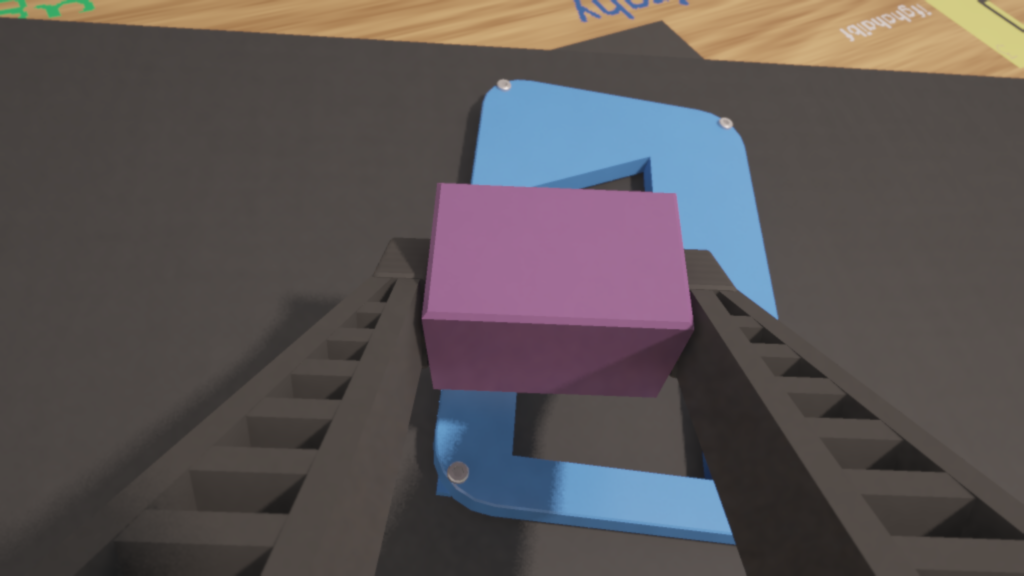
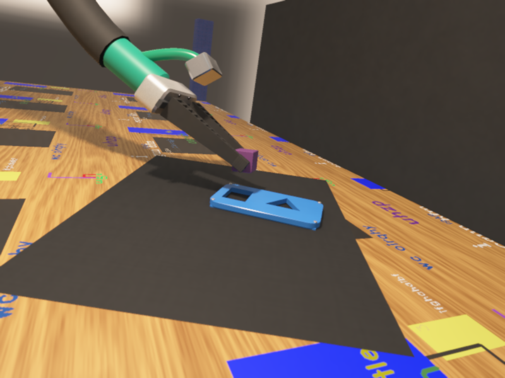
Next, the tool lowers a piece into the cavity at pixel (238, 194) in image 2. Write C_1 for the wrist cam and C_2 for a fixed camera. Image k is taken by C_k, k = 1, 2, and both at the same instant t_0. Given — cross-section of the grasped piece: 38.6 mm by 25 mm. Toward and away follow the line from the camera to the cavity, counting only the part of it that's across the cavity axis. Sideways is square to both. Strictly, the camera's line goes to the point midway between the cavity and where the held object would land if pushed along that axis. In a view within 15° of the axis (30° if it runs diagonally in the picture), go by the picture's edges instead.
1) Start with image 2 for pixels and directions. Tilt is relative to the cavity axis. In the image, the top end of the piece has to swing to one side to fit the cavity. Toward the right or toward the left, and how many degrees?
Toward the right, 2°
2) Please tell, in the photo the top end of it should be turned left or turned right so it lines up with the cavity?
right
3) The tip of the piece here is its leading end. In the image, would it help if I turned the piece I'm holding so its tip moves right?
No
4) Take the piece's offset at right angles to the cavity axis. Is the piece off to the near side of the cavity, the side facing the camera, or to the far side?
far
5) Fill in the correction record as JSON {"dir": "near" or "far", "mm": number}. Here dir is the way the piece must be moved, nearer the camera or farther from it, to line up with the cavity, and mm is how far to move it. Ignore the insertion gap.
{"dir": "near", "mm": 20.3}
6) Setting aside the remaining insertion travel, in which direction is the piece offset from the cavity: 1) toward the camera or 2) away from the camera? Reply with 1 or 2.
2
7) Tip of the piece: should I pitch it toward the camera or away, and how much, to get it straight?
Away, 7°
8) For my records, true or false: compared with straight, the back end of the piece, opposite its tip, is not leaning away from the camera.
False
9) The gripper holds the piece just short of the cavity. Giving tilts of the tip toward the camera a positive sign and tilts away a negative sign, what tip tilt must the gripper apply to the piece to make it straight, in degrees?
-7°
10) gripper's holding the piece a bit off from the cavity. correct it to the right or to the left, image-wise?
to the left
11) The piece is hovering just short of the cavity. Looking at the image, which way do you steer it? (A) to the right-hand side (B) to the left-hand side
B
